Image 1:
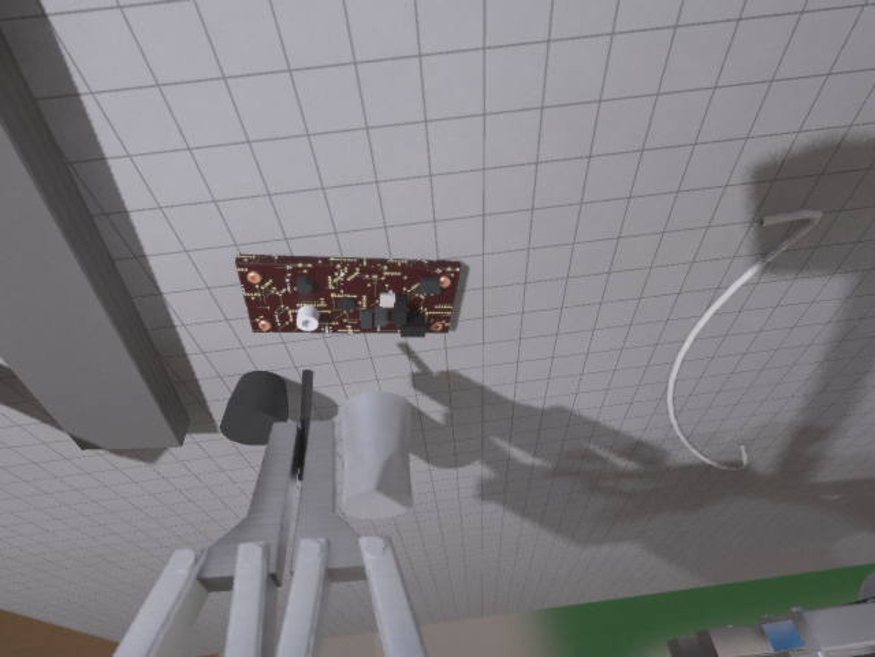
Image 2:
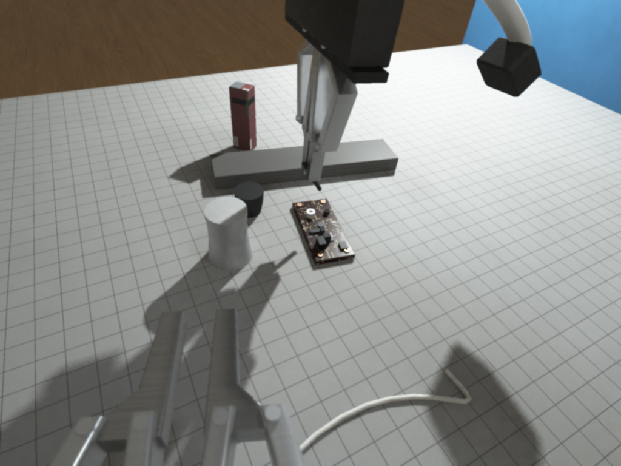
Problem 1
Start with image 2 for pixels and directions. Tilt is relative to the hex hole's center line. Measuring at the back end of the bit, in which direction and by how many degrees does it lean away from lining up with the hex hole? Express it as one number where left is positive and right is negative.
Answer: +28°
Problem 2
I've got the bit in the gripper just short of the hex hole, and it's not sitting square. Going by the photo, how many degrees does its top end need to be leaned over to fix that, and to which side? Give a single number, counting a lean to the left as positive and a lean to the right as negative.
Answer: -28°
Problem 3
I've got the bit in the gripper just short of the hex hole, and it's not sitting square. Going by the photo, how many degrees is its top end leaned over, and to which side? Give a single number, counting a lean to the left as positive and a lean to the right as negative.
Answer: 28°
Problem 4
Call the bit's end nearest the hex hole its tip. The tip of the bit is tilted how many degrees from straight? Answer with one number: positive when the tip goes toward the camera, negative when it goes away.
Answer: -11°
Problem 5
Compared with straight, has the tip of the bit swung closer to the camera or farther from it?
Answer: farther
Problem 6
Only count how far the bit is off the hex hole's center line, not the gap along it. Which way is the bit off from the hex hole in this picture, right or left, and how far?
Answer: Right, 6.1 mm
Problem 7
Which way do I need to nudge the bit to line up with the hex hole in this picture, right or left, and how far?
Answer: Left, 6.1 mm
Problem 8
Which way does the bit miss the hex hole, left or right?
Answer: right
